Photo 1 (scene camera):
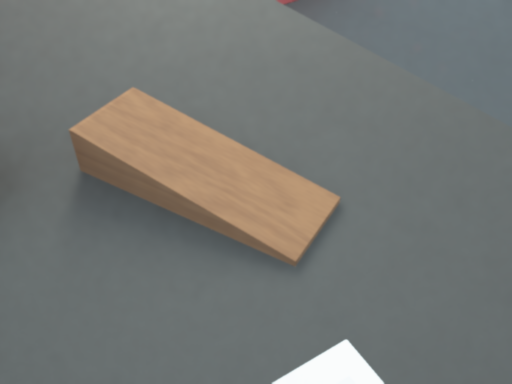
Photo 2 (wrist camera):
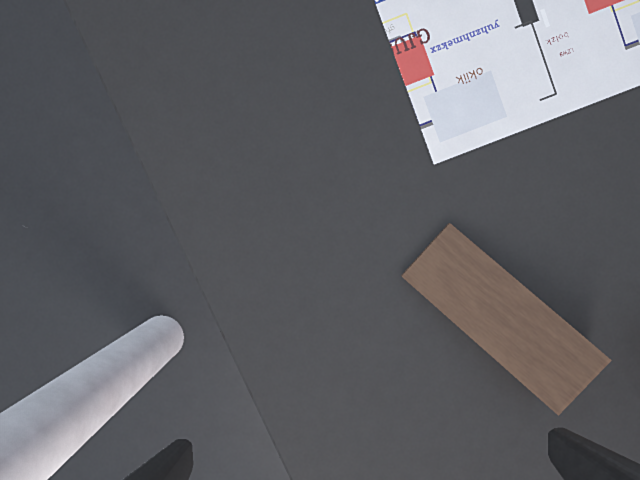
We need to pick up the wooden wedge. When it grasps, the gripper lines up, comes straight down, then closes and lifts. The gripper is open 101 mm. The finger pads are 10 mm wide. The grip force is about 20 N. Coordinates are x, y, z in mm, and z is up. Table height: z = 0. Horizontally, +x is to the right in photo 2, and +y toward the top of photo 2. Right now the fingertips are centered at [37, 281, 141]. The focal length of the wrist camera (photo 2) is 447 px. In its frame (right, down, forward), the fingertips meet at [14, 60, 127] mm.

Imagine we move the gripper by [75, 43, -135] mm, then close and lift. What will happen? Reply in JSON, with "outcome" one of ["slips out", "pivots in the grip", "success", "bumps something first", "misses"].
{"outcome": "slips out"}
